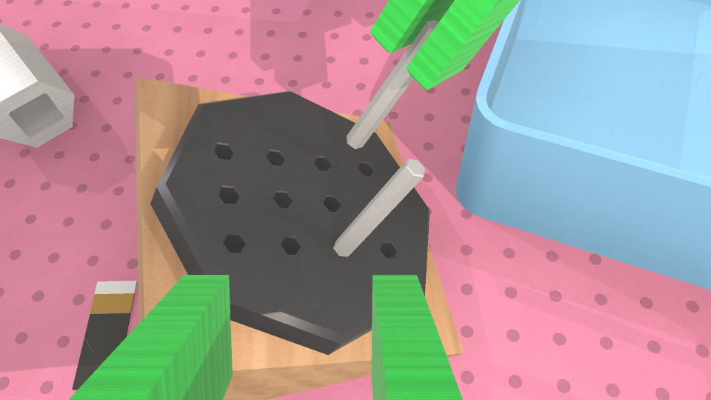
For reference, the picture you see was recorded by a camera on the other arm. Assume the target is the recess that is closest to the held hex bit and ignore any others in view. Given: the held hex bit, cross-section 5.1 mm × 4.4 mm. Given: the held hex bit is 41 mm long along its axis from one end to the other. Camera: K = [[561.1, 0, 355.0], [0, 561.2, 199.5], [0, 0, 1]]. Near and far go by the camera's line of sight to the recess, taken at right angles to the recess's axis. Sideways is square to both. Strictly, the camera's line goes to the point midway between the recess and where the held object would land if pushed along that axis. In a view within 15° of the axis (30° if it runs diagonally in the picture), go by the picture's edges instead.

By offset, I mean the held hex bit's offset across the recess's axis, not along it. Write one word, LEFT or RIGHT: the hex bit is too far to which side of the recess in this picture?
RIGHT
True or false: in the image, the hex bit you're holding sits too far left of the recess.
False
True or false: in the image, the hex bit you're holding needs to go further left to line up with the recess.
True
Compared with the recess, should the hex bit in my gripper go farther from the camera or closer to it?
It should go closer to the camera.
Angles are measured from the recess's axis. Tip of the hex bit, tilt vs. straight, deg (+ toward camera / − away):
-2.0°
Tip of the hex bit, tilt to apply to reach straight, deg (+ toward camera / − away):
2.0°
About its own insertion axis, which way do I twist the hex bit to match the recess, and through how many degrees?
Clockwise, through 21.5 degrees.
